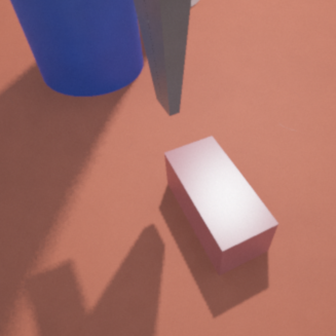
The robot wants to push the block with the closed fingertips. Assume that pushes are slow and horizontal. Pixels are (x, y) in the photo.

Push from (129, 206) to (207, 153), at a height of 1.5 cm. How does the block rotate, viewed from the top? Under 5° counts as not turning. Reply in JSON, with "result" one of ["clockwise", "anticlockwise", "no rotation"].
{"result": "clockwise"}

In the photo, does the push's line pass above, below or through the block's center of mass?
Above it

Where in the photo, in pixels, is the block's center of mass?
(215, 200)

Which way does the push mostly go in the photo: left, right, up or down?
right
